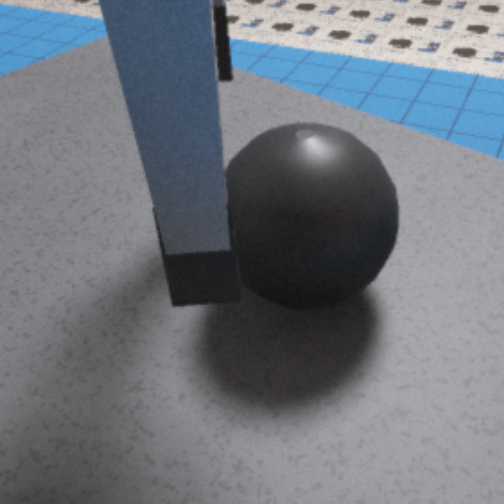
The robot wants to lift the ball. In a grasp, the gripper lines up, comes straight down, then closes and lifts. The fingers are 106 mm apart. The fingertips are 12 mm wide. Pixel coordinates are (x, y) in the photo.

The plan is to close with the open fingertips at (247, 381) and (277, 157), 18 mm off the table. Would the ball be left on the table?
No
